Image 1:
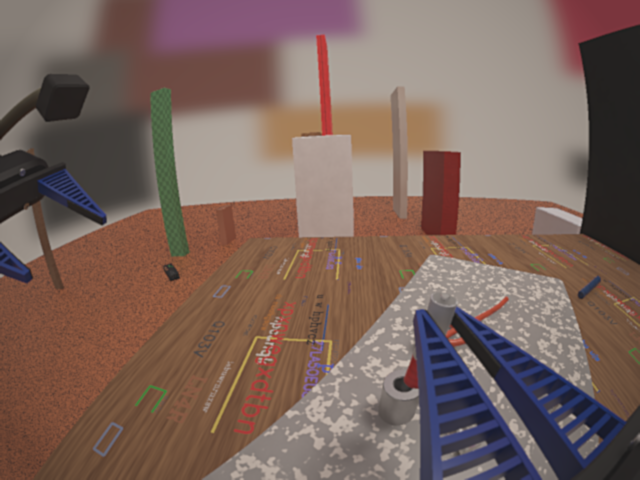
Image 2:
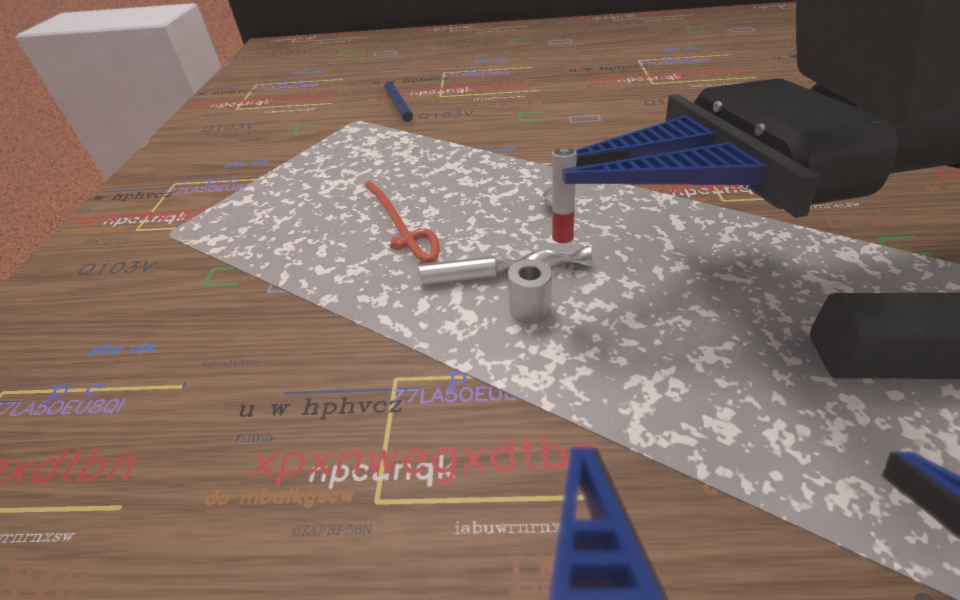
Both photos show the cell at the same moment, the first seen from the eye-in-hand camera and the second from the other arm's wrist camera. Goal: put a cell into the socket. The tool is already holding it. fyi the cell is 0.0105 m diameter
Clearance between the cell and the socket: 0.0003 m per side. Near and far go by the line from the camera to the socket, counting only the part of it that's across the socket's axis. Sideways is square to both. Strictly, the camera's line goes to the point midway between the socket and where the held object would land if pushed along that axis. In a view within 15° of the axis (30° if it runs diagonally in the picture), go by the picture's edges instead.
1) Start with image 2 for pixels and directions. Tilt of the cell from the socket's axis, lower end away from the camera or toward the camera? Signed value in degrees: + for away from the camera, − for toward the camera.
-6

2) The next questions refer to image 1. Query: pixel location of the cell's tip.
(414, 380)

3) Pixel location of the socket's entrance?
(403, 384)

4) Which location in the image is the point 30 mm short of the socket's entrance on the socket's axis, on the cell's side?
(412, 344)

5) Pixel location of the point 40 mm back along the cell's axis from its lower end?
(441, 307)

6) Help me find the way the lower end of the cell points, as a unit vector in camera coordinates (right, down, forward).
[-0.06, 0.95, 0.32]

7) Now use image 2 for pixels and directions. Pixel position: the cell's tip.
(563, 238)

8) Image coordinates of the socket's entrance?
(530, 272)

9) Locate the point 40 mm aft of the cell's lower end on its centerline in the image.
(564, 160)

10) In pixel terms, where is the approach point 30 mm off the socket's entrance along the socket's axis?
(530, 224)

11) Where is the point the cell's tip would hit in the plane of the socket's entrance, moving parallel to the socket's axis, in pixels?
(561, 271)

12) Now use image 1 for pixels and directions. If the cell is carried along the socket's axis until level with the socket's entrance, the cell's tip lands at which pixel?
(406, 407)

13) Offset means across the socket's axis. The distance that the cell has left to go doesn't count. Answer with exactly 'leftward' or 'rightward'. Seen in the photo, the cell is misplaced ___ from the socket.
rightward

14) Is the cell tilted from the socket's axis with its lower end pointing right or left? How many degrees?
Left, 6°

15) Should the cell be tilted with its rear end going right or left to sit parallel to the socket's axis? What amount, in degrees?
Left, 6°
